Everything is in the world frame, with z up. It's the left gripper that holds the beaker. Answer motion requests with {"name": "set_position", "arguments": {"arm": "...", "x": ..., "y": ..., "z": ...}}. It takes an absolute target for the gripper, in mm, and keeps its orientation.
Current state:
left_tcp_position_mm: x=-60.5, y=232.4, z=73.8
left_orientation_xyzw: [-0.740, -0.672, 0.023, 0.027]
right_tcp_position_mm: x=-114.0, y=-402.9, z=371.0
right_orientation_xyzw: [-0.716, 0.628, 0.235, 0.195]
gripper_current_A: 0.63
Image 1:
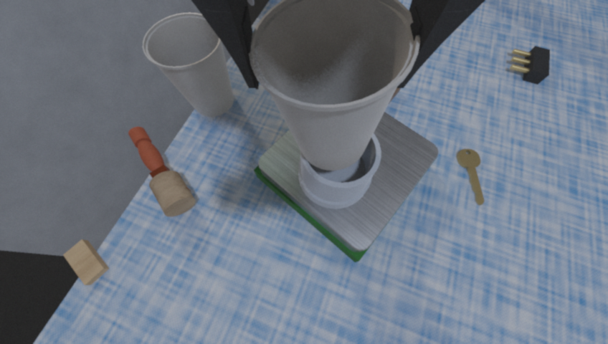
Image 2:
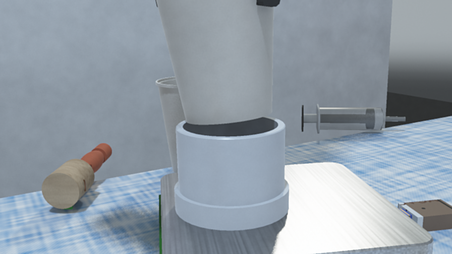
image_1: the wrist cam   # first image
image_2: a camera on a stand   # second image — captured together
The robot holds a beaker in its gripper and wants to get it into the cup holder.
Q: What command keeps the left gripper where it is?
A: {"name": "set_position", "arguments": {"arm": "left", "x": -60.5, "y": 232.4, "z": 73.8}}
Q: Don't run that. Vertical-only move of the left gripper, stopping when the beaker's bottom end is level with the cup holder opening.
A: {"name": "set_position", "arguments": {"arm": "left", "x": -60.5, "y": 232.4, "z": 71.5}}
